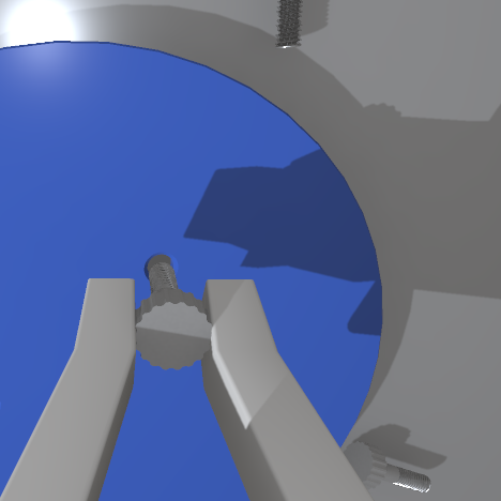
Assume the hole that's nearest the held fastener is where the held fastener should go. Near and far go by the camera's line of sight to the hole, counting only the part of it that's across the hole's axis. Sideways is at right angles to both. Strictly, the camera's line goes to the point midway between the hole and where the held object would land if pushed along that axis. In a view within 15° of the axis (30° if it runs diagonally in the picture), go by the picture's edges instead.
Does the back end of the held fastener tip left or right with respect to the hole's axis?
left

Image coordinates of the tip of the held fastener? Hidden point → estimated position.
(161, 273)

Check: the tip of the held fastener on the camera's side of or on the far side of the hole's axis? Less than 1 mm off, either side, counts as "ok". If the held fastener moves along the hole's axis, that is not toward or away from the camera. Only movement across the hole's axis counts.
camera's side

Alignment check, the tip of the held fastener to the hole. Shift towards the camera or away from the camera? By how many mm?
away, 5 mm

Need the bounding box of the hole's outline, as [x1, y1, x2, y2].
[148, 255, 174, 280]

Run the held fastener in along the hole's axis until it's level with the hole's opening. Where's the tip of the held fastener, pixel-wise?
(150, 252)

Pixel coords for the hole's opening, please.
(161, 268)

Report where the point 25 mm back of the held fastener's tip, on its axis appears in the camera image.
(171, 328)

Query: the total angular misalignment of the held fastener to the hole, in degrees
7°
